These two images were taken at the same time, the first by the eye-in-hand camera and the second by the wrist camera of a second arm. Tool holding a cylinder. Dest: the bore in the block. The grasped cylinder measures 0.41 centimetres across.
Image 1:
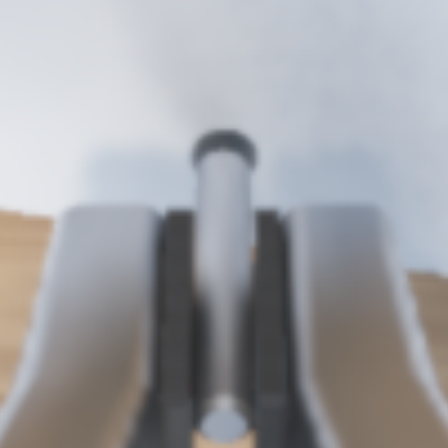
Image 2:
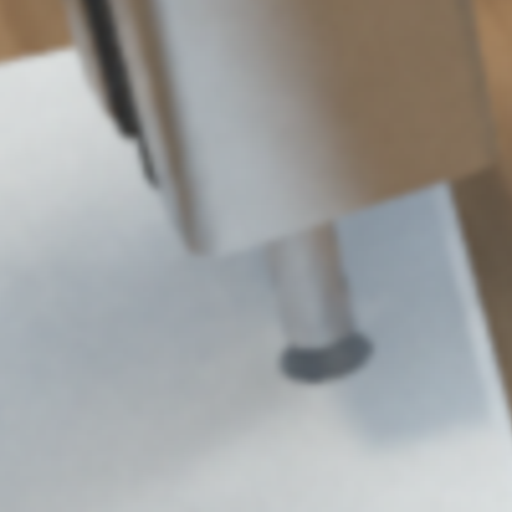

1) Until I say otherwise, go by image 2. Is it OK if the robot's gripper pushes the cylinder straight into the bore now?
Yes. It's lined up and straight, so push it straight in.
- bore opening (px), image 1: [224, 156]
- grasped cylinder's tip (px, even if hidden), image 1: [223, 167]
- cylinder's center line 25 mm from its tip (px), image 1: [224, 402]
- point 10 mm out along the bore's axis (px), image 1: [224, 241]
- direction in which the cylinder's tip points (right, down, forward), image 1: [0.00, -0.46, 0.89]
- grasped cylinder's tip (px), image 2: [321, 336]
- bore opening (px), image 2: [325, 355]
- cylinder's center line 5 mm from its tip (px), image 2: [304, 259]
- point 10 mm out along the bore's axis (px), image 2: [289, 201]
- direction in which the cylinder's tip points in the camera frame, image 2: [0.11, 0.80, 0.59]
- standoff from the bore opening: 1.3 mm
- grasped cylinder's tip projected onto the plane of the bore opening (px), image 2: [326, 356]
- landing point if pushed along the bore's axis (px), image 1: [223, 157]
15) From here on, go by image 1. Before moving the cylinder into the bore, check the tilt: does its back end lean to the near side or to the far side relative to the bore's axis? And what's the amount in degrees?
0°
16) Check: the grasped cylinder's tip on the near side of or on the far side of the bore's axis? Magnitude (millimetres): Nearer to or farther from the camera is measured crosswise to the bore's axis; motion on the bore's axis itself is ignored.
0.0 mm
